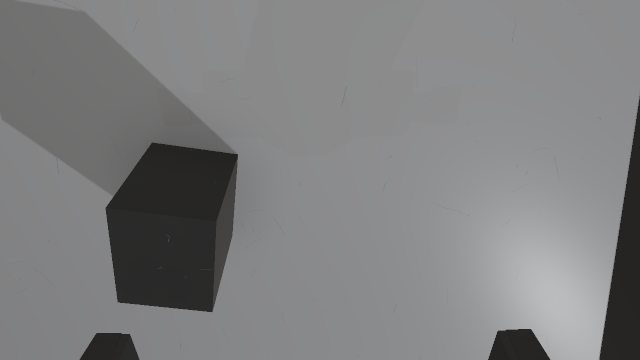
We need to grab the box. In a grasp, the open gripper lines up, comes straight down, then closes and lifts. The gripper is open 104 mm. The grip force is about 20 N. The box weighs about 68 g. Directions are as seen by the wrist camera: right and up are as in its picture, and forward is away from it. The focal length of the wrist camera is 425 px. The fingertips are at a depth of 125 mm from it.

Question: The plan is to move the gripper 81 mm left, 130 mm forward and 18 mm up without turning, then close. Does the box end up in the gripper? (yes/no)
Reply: yes

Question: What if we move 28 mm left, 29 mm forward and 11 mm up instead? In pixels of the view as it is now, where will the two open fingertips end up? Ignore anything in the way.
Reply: [95, 287] and [381, 284]

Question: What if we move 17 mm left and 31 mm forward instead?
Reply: [127, 316] and [410, 313]

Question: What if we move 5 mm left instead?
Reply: [121, 351] and [474, 347]

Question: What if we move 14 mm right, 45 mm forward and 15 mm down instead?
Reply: [222, 344] and [481, 341]

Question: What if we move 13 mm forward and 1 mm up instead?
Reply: [154, 331] and [476, 328]

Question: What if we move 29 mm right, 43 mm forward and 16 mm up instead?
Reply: [256, 265] and [519, 263]
